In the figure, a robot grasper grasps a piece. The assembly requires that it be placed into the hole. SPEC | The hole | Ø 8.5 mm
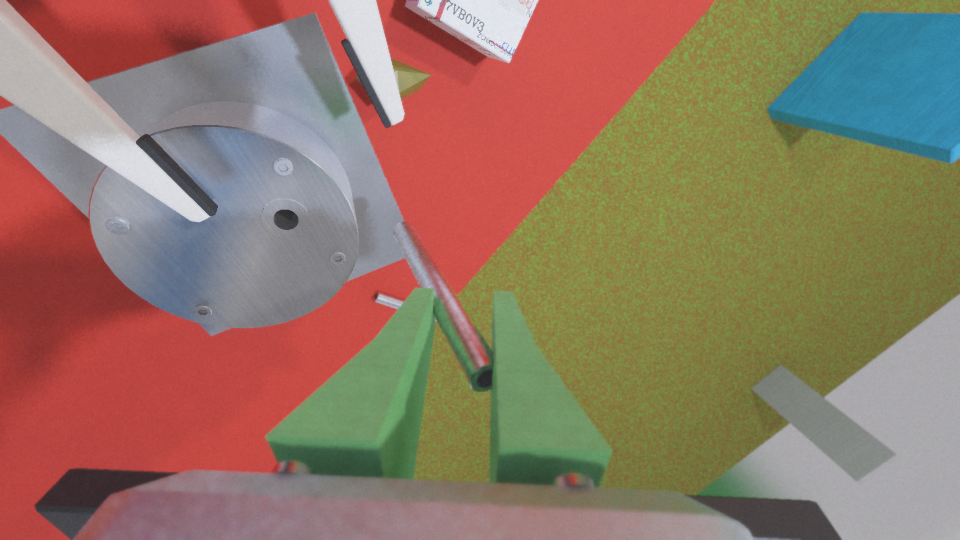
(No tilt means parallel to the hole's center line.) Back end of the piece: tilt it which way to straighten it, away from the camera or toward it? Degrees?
Away from the camera, 4°
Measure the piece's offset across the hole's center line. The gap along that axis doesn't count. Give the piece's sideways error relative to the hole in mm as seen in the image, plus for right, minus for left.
+41.9 mm
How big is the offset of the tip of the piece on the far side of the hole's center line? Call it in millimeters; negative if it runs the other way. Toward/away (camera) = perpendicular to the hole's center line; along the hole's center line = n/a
3.8
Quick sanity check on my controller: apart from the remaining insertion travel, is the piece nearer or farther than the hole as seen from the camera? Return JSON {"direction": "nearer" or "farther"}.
{"direction": "farther"}
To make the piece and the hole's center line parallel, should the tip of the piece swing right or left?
right
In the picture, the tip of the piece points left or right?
left
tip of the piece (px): [403, 231]
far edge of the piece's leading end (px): [404, 240]
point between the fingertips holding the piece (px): [463, 307]
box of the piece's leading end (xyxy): [393, 221, 413, 240]
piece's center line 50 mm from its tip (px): [441, 298]
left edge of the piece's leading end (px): [393, 232]
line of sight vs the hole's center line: 26 deg
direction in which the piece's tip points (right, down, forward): [-0.38, -0.47, 0.80]
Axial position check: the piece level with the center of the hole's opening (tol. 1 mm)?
no
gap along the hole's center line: 10.3 mm
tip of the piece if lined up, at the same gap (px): [284, 232]
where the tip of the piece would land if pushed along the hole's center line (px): [399, 220]
